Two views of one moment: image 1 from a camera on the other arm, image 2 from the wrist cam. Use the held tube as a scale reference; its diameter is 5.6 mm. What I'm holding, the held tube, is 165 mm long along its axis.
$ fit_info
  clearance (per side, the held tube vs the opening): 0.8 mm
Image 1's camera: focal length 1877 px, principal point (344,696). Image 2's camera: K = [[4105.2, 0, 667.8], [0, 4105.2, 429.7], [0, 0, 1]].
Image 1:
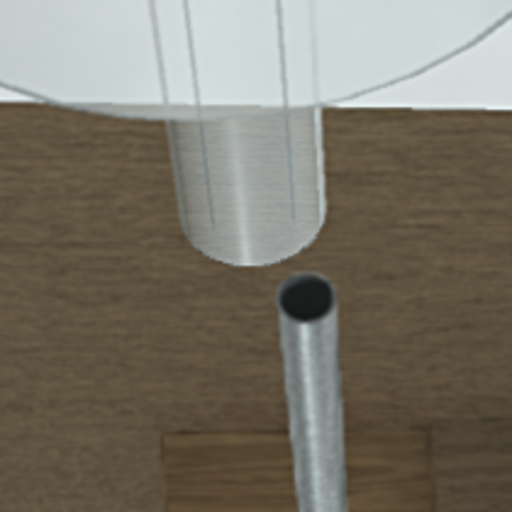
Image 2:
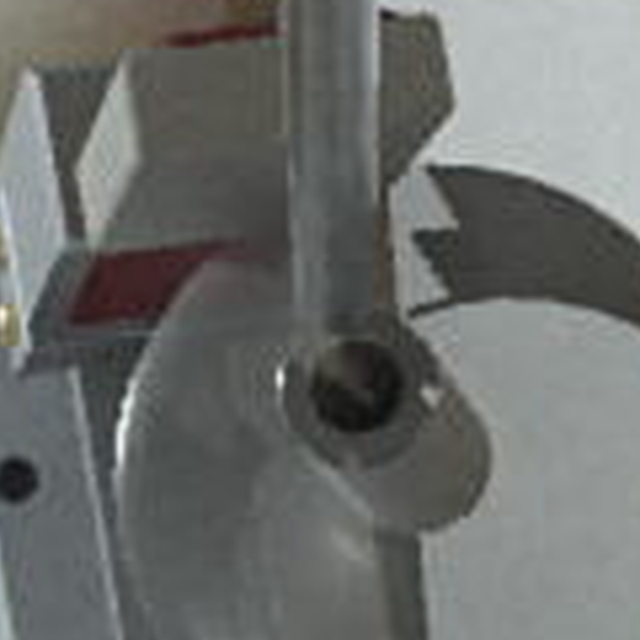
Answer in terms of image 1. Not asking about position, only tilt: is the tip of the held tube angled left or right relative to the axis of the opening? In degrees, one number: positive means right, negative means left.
-1
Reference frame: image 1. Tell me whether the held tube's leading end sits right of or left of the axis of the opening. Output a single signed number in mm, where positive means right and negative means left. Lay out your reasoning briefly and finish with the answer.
Tip at (306,297), opening at (252,214)
Gap along the axis ≈ 12.0 mm
Pushed straight in, it lands at (299,203)
Its miss has a component of 47.7 px right
Scale that way ≈ 11.65 px/mm
Offset = 47.7 / 11.65 = 4.1 mm
Final answer: 4.1
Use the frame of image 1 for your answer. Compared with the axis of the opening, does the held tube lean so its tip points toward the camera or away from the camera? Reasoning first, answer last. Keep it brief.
Tip at (306,297)
30 mm back along its center line: (317,447)
If it were straight, that would be at (318,488)
The difference has a component of 38.5 px away from the camera
At about 7.67 px/mm, that's 38.5 / 7.67 = 5.0 mm
Its rear end leans asin(5.0 / 30) = 10° that way, so its tip points toward the camera
Final answer: Toward
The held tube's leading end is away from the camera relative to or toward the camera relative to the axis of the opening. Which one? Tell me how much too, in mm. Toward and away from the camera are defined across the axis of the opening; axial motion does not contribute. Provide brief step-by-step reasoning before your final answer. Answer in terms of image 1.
Image 1: tip at (306,297), opening at (252,214)
Image 2: tip at (333,298), opening at (356,386)
Let g be the gap along the axis, d the offset away from image 1's camera, and s the offset to the right in image 1
s ≈ 4.1 mm
In image 1 it looks 7.8 mm out along the axis: 0.69 g - 0.72 d + 0.01 s = 7.8
In image 2 it looks 2.8 mm across the axis (right is positive): 0.84 d + 0.53 s = 2.8
Solving: g = 12.0 mm, d = 0.7 mm
Final answer: 0.7 mm away
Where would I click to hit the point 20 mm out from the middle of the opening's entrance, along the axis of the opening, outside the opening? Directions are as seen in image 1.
(267,363)
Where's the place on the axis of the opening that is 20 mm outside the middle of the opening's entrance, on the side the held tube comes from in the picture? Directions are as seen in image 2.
(310,331)
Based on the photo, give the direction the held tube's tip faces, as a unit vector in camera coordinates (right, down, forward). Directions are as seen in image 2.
[-0.08, 0.22, 0.97]
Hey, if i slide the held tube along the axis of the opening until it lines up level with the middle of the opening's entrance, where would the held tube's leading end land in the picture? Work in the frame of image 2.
(360,332)
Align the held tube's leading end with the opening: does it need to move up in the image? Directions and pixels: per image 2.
No
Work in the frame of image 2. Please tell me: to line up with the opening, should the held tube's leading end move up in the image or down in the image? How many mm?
4.2 mm down
